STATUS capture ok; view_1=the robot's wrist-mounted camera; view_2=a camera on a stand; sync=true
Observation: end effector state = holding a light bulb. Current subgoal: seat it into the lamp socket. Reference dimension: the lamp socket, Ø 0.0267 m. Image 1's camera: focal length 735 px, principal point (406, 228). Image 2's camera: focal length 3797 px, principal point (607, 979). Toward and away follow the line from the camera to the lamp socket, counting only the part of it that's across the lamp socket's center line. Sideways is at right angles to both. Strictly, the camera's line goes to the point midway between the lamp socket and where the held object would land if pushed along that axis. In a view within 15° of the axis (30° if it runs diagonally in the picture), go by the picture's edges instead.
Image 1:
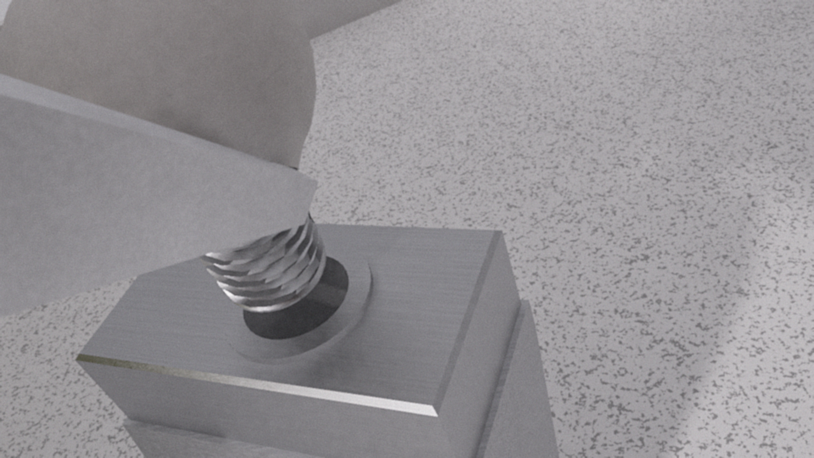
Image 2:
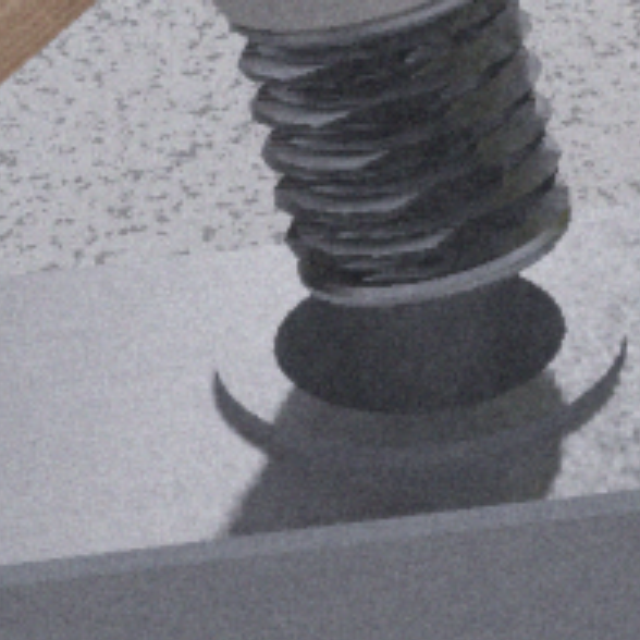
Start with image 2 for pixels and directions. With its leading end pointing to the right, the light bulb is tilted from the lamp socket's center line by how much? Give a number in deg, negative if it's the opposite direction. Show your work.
Leading end at (436, 250)
20 mm back along its center line: (383, 37)
If it were straight, that would be at (417, 44)
The difference has a component of 33.8 px to the left
At about 11.63 px/mm, that's 33.8 / 11.63 = 2.9 mm
Its rear end leans asin(2.9 / 20) = 8° that way, so its leading end points to the right
Answer: 8
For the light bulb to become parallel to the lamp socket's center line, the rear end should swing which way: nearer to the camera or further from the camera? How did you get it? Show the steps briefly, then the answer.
If it were straight, the light bulb would be seen about 61° from end-on
It's seen about 69° from end-on
Its rear end leans 69 - 61 = 8° further from the camera, so its leading end points nearer to the camera
Answer: Nearer
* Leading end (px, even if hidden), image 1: (274, 267)
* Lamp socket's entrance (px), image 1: (295, 295)
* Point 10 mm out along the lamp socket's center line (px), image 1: (279, 266)
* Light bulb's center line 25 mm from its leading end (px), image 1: (235, 198)
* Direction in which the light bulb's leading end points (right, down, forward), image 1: [0.19, 0.60, 0.78]
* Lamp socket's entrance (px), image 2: (419, 335)
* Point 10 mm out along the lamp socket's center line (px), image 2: (410, 237)
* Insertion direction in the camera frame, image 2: [0.05, 0.76, 0.65]
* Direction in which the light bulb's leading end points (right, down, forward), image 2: [0.21, 0.82, 0.54]
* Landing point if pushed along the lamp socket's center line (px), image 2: (444, 336)
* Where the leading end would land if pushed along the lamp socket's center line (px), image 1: (288, 292)
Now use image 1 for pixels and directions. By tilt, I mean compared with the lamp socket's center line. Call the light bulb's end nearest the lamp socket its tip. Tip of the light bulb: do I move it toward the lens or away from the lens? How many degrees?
Toward the lens, 11°
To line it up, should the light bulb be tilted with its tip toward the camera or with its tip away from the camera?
Tilt it 11° with its tip toward the camera.
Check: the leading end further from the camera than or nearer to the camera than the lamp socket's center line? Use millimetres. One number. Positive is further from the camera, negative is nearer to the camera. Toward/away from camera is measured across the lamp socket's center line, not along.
2.0
